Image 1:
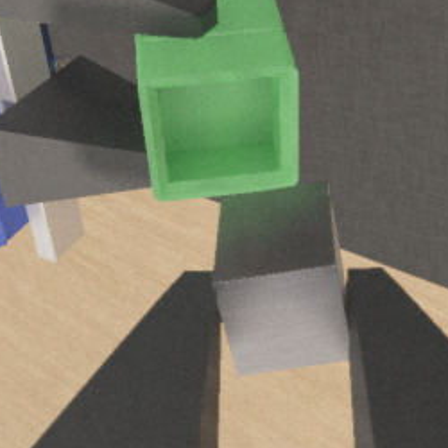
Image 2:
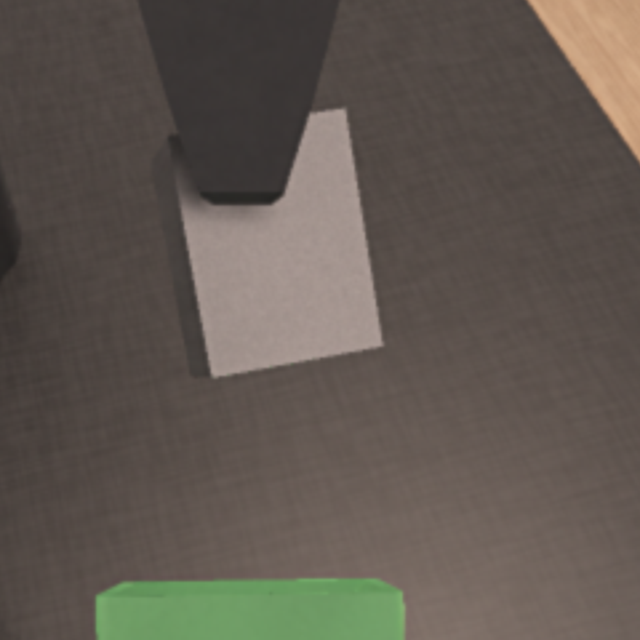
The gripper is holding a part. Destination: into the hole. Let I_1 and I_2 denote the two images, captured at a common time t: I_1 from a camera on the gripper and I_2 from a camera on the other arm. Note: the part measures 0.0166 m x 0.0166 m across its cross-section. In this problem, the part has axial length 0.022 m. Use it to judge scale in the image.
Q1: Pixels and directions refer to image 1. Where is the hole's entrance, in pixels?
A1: [222, 137]
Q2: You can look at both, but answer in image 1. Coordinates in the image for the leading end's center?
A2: [283, 233]
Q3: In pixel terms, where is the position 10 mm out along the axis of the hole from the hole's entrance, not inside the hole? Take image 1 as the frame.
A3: [229, 172]
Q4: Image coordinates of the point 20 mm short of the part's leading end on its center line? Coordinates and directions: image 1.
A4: [284, 314]
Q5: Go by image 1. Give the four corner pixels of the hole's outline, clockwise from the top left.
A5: [157, 93], [280, 81], [282, 176], [169, 188]
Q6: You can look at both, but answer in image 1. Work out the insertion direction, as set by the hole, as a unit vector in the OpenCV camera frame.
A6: [-0.16, -0.63, 0.76]
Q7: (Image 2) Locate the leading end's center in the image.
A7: [281, 362]
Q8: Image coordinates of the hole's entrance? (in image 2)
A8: [249, 586]
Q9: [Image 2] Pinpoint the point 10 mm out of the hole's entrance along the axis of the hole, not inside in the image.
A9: [248, 481]
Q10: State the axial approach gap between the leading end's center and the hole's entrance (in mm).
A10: 22.1 mm
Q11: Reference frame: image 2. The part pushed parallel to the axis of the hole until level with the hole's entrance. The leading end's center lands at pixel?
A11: [284, 582]
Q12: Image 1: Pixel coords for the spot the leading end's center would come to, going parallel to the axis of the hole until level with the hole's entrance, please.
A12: [264, 148]
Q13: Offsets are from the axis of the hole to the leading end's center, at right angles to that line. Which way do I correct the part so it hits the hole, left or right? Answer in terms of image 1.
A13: left
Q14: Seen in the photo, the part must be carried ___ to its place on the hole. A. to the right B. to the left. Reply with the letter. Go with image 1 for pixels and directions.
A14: B
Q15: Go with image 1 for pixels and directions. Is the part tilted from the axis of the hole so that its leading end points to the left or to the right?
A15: right
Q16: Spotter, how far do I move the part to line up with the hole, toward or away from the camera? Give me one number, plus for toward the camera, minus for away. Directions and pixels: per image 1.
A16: +4.4 mm
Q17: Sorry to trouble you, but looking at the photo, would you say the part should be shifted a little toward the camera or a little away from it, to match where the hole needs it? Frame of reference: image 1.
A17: toward
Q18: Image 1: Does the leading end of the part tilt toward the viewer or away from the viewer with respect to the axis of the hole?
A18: away
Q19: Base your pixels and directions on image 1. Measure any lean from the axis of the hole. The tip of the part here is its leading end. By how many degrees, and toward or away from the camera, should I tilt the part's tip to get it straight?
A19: 10 degrees, toward the camera.
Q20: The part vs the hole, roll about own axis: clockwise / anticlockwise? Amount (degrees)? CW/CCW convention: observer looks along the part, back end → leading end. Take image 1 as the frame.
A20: anticlockwise, 9°
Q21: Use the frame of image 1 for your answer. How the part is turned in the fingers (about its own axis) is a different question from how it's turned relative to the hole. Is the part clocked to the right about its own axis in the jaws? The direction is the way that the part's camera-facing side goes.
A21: no
